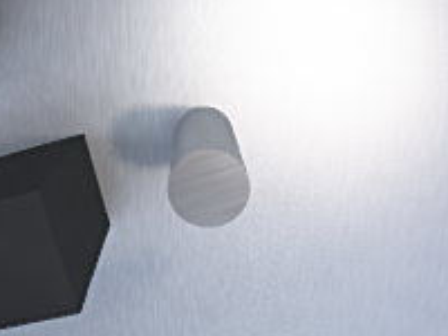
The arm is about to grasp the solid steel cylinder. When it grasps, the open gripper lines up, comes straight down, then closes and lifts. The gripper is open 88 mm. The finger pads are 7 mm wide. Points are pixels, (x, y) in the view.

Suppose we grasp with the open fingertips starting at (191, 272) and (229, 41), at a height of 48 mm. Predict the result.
It's held firmly, and lifts cleanly.
